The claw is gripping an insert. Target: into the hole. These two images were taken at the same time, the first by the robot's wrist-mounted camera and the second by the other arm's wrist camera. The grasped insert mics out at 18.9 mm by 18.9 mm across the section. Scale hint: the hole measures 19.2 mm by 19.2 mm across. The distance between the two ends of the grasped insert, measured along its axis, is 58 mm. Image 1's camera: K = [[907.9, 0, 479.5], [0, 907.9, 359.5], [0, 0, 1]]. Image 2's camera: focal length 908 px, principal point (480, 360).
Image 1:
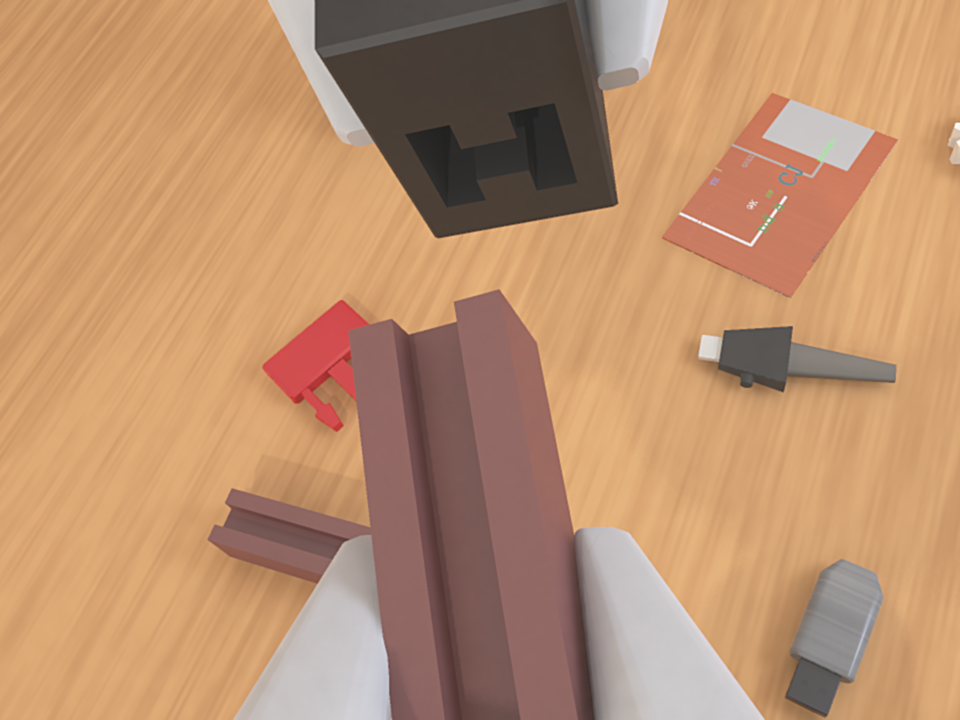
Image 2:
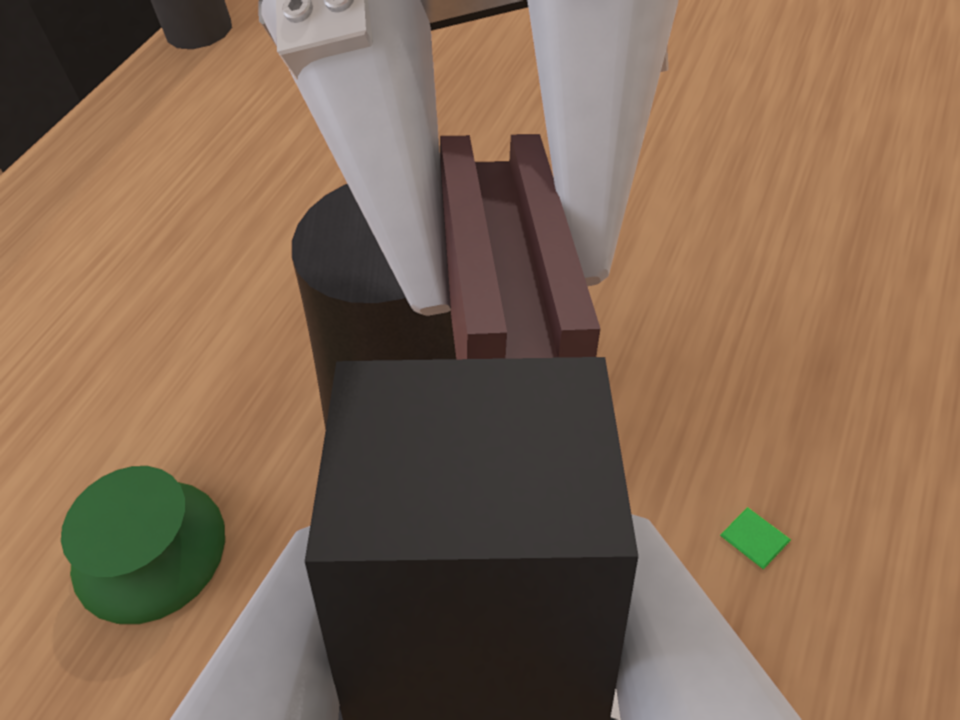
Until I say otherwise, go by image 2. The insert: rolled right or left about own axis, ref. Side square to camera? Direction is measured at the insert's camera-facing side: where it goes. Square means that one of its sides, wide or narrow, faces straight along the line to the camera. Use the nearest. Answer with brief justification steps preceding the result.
Across its tip, its midline runs from (466, 383) to (593, 378)
Square to the camera, that would run from (467, 393) to (593, 368)
So it's rolled about 12° right
Answer: right
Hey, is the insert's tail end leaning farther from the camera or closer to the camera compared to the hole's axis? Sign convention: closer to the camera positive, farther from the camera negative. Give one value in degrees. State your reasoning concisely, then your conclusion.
Tip at (530, 380)
50 mm back along its center line: (493, 201)
If it were straight, that would be at (516, 198)
The difference has a component of 1.6 px farther from the camera
At about 4.56 px/mm, that's 1.6 / 4.56 = 0.4 mm
Its tail end leans asin(0.4 / 50) = 0° that way
Answer: 0
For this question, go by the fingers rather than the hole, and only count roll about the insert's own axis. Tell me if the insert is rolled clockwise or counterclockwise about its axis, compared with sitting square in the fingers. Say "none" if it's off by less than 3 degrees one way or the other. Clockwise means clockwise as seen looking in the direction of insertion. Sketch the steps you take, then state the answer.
Across its tip, its midline runs from (466, 383) to (593, 378)
Square in the fingers, that would run from (468, 396) to (592, 365)
So it's rolled about 16° counterclockwise
Answer: counterclockwise
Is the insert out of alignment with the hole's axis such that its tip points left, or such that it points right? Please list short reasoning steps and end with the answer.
Tip at (530, 380)
50 mm back along its center line: (493, 201)
If it were straight, that would be at (516, 198)
The difference has a component of 23.7 px left
At about 5.31 px/mm, that's 23.7 / 5.31 = 4.5 mm
Its tail end leans asin(4.5 / 50) = 5° that way, so its tip points right
Answer: right
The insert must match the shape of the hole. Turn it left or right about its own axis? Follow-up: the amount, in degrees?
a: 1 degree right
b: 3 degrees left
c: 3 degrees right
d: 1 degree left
b
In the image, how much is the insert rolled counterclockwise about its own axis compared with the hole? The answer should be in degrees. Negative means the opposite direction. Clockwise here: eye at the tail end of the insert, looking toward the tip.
3
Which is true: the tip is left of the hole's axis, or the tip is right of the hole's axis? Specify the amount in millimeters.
right, 8.1 mm
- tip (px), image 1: (448, 337)
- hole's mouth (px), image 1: (495, 159)
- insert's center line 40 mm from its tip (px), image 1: (499, 667)
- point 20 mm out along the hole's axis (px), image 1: (507, 295)
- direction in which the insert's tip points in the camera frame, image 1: [-0.15, -0.92, 0.36]
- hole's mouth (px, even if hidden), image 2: (476, 511)
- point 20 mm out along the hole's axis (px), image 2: (475, 401)
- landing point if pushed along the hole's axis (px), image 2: (539, 511)
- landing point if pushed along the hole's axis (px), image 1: (438, 171)
